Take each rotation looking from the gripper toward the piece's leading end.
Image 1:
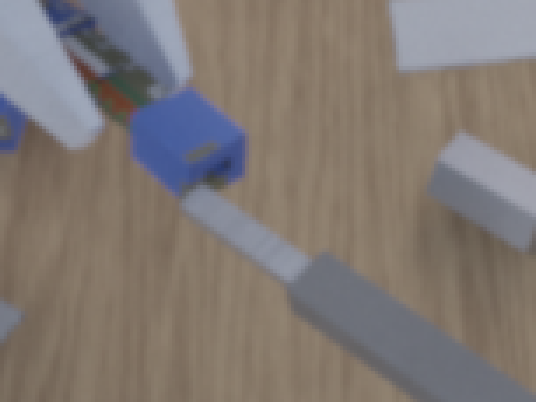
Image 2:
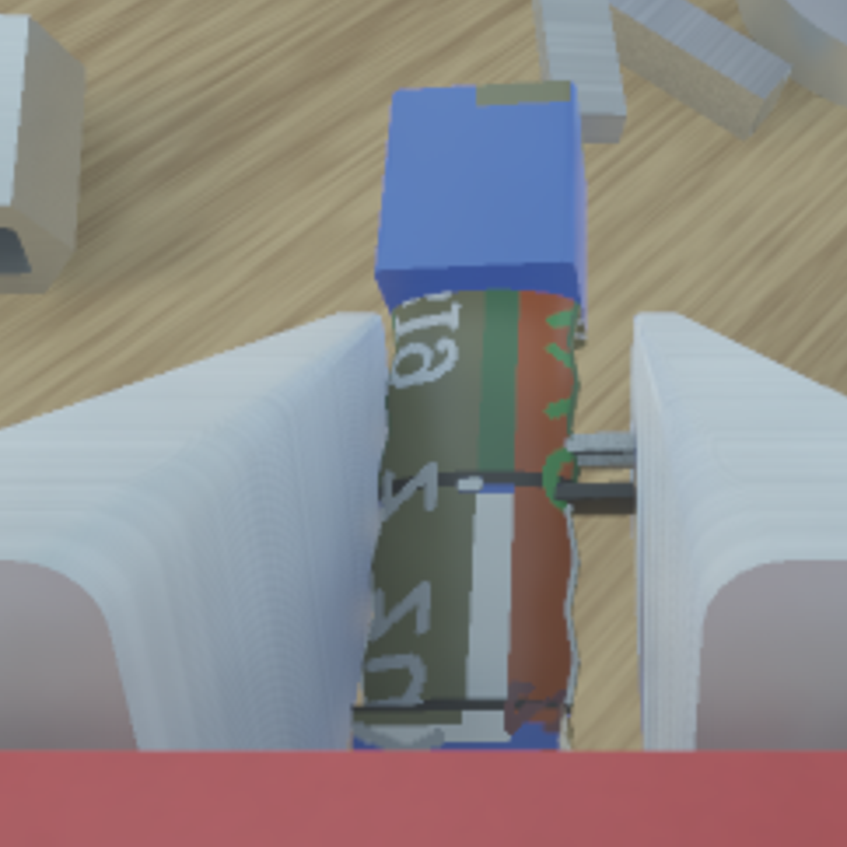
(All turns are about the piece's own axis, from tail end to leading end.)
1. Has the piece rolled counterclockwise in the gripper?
yes
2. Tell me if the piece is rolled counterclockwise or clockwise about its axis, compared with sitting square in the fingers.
counterclockwise
